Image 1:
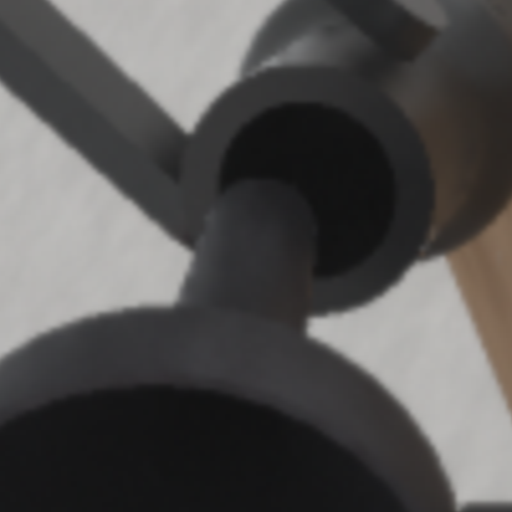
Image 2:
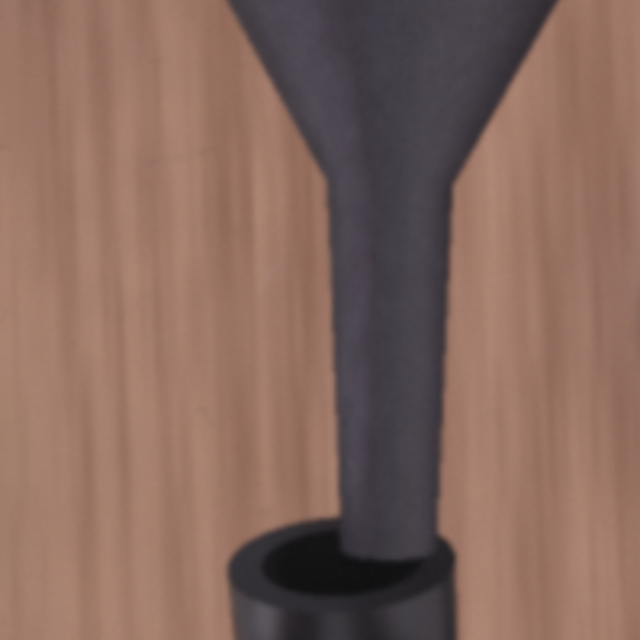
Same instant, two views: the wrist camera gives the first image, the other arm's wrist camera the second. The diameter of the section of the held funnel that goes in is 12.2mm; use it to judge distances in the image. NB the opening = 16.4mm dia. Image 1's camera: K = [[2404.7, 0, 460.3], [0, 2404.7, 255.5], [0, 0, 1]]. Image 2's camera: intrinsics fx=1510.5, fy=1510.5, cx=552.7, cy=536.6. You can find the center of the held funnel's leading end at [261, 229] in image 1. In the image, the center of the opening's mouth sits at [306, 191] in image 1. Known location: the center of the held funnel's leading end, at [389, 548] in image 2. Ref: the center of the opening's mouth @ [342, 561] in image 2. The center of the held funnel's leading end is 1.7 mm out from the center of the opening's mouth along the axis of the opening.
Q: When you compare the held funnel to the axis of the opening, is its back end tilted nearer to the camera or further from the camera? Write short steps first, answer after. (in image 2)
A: If it were straight, the held funnel would be seen about 65° from end-on
It's seen about 77° from end-on
Its back end leans 77 - 65 = 12° further from the camera, so its leading end points nearer to the camera
So: further
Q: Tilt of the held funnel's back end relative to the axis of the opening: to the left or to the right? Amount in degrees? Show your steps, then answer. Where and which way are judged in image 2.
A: Leading end at [389, 548]
50 mm back along its center line: [390, 29]
If it were straight, that would be at [363, 28]
The difference has a component of 29.8 px to the right
At about 11.08 px/mm, that's 29.8 / 11.08 = 2.7 mm
Its back end leans asin(2.7 / 50) = 3° that way, so its leading end points to the left
So: 3° right
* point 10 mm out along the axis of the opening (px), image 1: [281, 215]
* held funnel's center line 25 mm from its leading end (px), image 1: [234, 348]
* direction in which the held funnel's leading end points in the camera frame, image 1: [0.01, -0.39, 0.92]
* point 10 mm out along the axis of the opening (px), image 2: [336, 469]
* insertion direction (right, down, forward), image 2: [0.00, 0.91, 0.41]
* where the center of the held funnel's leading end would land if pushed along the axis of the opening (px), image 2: [389, 563]
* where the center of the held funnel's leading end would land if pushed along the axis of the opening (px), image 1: [266, 224]
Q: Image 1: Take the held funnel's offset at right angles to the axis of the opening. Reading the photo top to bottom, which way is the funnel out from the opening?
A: Toward the bottom
